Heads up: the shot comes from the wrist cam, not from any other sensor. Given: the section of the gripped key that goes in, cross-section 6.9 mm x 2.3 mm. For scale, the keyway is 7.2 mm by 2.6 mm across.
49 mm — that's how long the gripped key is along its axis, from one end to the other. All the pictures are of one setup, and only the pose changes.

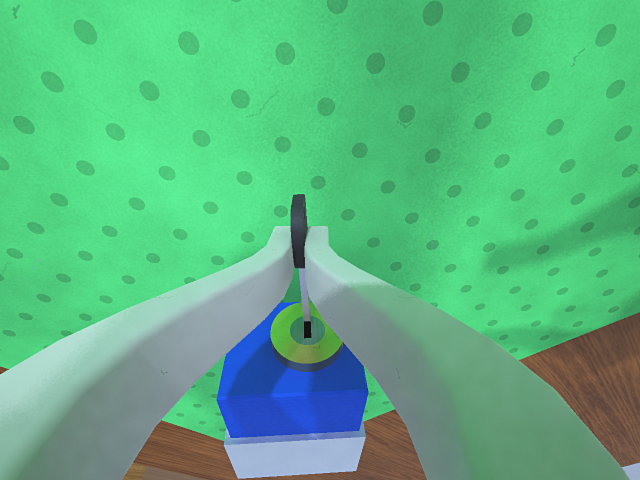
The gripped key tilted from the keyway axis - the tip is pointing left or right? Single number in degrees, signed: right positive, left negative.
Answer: 3

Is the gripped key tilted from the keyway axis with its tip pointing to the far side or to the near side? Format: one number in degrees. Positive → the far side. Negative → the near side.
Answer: -6

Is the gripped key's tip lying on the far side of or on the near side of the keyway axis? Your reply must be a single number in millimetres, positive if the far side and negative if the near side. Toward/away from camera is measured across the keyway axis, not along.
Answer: 4

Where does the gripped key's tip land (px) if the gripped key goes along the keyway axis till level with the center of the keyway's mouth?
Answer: (307, 320)

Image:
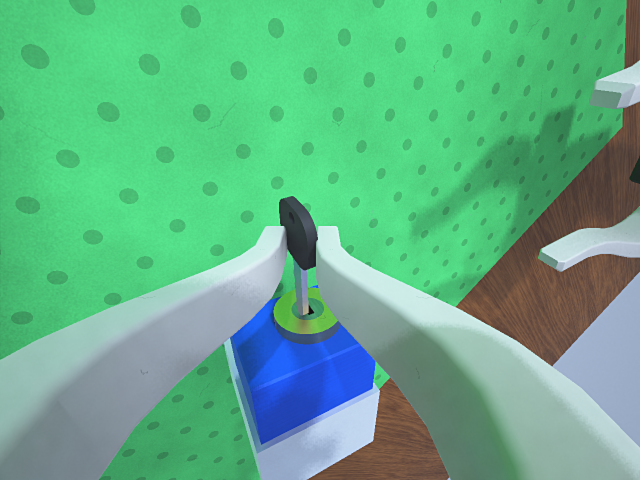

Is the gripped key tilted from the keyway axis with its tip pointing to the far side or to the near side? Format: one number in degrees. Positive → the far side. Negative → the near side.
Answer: 9

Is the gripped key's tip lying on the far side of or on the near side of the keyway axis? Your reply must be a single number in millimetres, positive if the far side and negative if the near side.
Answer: -3

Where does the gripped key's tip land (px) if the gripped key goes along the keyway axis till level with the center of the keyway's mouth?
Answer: (302, 313)

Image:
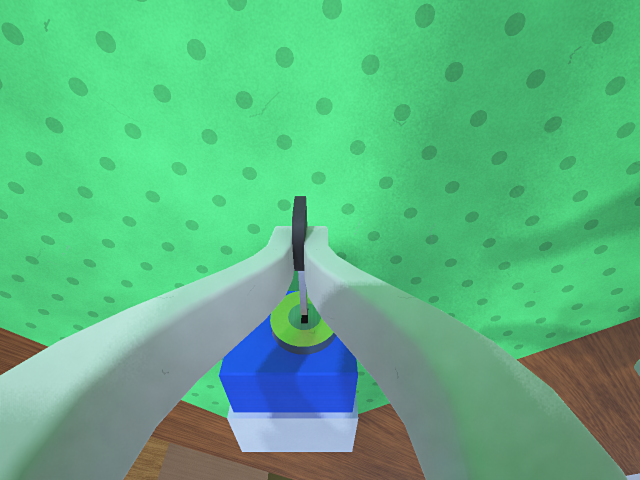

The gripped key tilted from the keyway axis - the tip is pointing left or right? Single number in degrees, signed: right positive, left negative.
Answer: 0

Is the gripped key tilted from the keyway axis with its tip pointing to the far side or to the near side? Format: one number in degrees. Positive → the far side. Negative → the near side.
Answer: 0

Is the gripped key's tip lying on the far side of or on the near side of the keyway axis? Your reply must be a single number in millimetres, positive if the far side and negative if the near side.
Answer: 0

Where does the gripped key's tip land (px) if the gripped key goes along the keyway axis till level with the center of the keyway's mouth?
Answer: (304, 316)

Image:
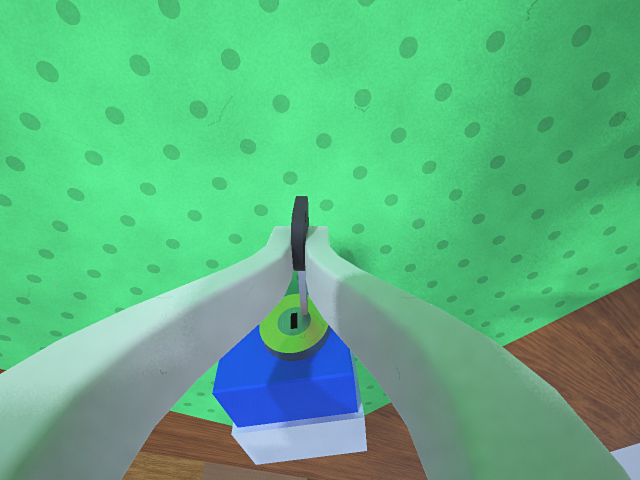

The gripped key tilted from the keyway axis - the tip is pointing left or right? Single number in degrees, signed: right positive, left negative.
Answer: -7

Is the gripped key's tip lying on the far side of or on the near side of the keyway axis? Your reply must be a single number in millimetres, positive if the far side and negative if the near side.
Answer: 2

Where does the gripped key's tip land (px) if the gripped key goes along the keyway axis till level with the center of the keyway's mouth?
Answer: (304, 313)

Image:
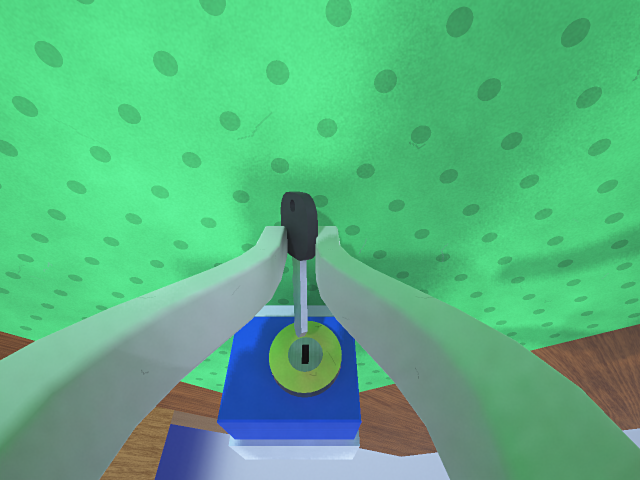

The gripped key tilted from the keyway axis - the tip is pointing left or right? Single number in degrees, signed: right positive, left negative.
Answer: -4

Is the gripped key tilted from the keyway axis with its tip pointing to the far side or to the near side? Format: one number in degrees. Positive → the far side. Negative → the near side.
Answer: -34

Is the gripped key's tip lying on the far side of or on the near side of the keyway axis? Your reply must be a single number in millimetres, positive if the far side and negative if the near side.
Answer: 2

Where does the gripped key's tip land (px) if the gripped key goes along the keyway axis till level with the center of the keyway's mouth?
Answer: (301, 349)

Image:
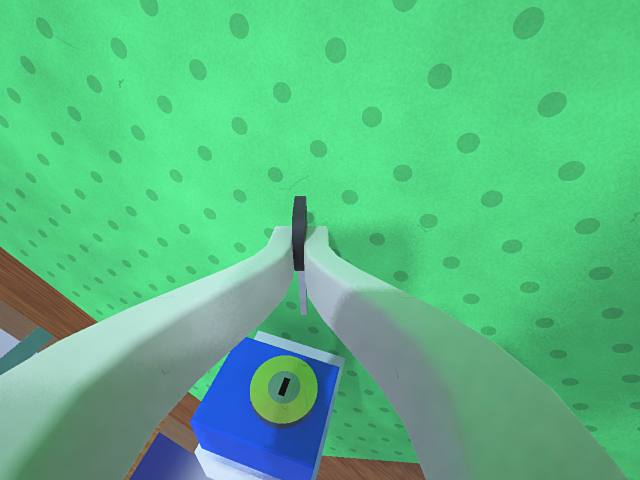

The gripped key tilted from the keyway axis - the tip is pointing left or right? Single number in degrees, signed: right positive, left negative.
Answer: 5

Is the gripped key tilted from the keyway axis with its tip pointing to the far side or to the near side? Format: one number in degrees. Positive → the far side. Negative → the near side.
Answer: -1

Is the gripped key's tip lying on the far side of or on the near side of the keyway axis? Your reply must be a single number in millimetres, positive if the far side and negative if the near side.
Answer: 17

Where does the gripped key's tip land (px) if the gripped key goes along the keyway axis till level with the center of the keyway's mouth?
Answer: (300, 349)

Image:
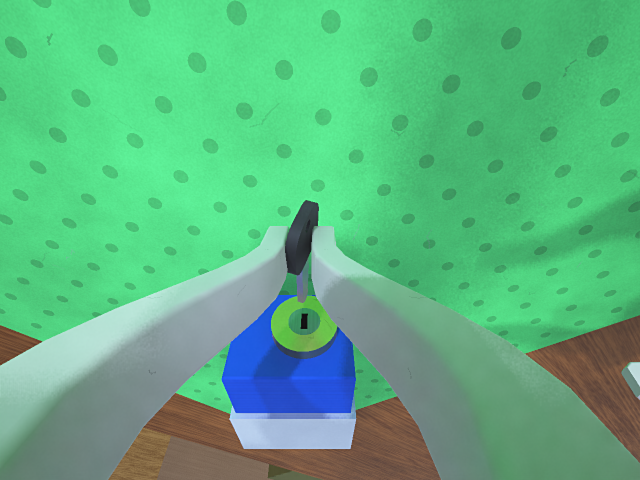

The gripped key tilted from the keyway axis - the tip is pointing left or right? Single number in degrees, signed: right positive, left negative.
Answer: -1

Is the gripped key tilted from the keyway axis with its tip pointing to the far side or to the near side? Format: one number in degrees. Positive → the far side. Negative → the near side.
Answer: 11

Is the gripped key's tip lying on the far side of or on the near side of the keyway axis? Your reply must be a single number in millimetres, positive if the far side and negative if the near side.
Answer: 6

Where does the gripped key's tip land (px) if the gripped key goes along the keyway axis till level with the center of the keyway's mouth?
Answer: (303, 308)

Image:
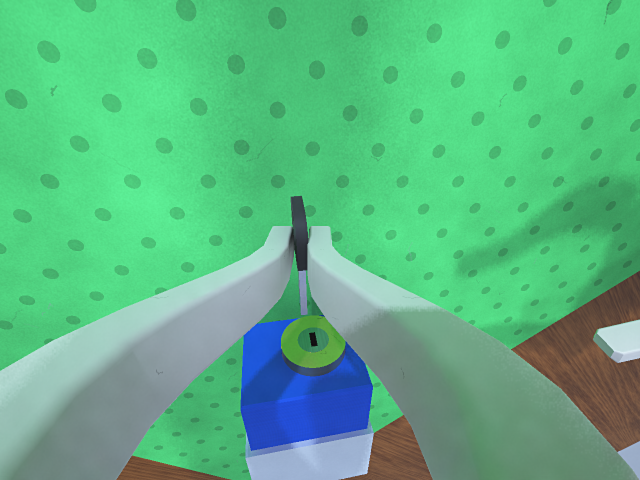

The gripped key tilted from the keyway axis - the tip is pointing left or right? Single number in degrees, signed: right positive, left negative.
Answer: 0

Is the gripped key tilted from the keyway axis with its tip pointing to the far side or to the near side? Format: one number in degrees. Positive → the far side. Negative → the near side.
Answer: 7

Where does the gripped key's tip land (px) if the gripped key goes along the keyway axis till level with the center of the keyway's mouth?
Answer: (305, 339)
